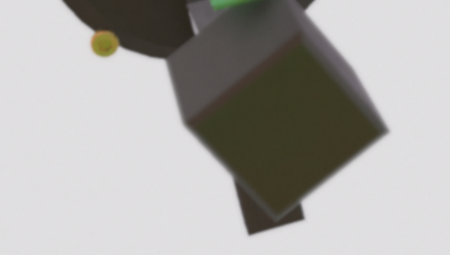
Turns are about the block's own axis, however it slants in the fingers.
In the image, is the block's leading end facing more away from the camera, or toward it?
Toward
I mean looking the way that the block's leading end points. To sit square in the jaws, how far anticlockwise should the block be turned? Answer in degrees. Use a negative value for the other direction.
26
